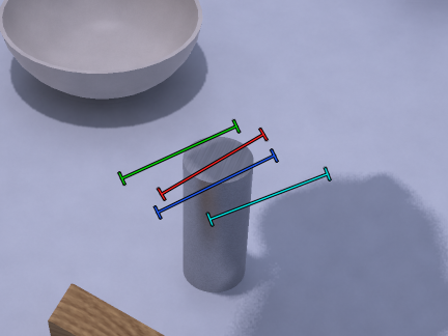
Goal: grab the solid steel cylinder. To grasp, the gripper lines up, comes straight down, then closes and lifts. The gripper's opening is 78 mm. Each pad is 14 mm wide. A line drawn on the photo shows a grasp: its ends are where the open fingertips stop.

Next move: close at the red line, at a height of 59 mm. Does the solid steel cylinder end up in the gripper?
No.
